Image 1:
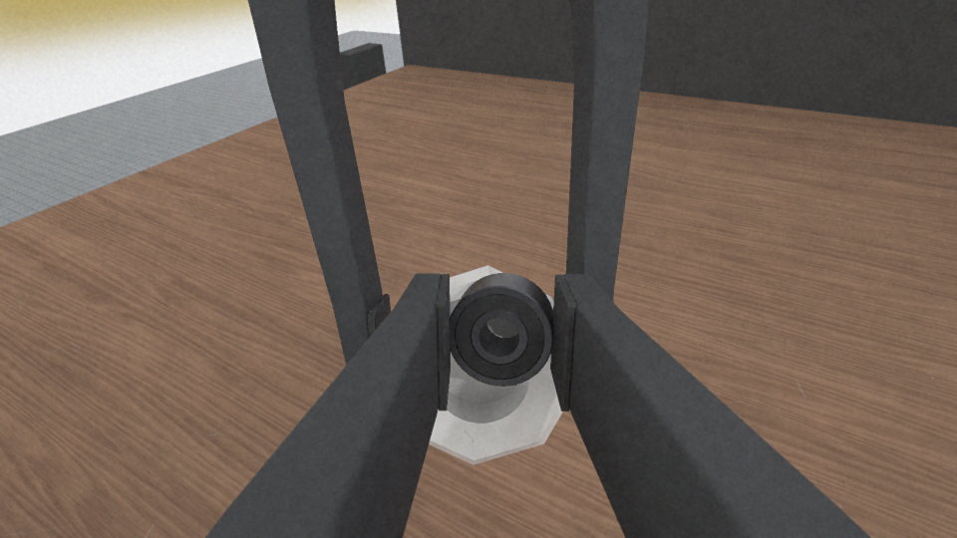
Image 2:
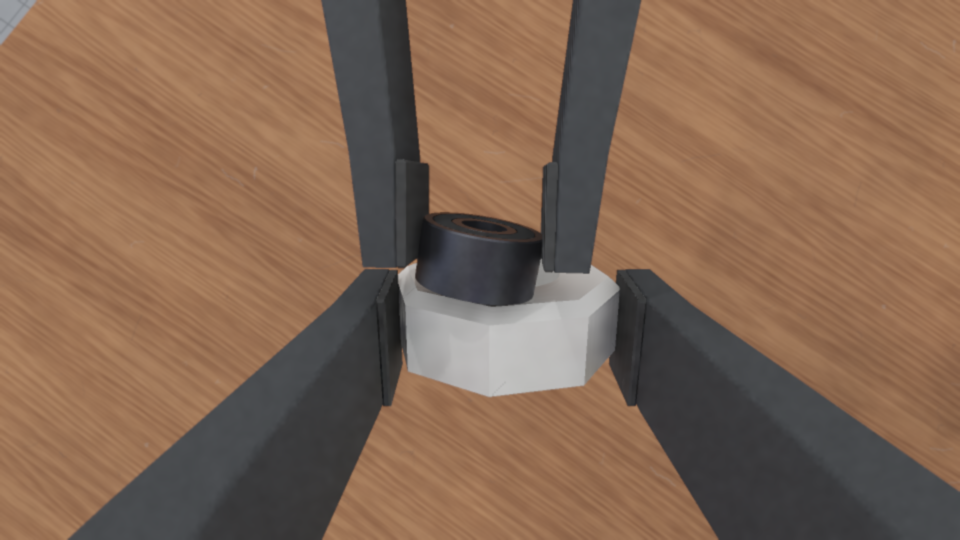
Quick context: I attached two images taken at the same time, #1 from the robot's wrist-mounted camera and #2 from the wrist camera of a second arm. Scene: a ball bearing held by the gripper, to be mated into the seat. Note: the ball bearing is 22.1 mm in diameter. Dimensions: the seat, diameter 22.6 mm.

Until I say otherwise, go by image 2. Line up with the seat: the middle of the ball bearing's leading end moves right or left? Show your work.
Leading end at (474,283), seat at (505,271)
Gap along the axis ≈ 1.9 mm
Pushed straight in, it lands at (474,293)
Its miss has a component of 30.6 px left
Scale that way ≈ 5.06 px/mm
Offset = 30.6 / 5.06 = 6.0 mm
Final answer: right

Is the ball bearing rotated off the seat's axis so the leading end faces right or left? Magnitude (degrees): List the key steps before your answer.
Leading end at (474,283)
10 mm back along its center line: (483,231)
If it were straight, that would be at (474,230)
The difference has a component of 8.8 px right
At about 5.57 px/mm, that's 8.8 / 5.57 = 1.6 mm
Its back end leans asin(1.6 / 10) = 9° that way, so its leading end points left
Final answer: left, 9 deg

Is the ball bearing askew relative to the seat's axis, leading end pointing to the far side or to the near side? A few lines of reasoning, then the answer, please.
If it were straight, the ball bearing would be seen about 72° from end-on
It's seen about 74° from end-on
Its back end leans 74 - 72 = 2° to the far side, so its leading end points to the near side
Final answer: near side

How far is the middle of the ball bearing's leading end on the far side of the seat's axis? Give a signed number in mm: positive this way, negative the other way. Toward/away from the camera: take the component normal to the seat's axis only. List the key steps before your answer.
Image 2: leading end at (474,283), seat at (505,271)
Image 1: leading end at (504,320), seat at (481,378)
Let g be the gap along the axis, d the offset away from image 2's camera, and s the offset to the right in image 2
s ≈ -6.1 mm
In image 2 it looks -2.4 mm out along the axis: 0.96 g + 0.29 d + 0.01 s = -2.4
In image 1 it looks -12.7 mm out along the axis: 0.38 g + 0.92 d + 0.03 s = -12.7
Solving: g = 1.9 mm, d = -14.4 mm
Final answer: -14.4
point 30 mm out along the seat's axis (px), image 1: (482,443)
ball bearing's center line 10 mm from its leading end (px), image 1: (499,335)
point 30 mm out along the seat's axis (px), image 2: (508,123)
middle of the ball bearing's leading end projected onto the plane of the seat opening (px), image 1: (504,317)
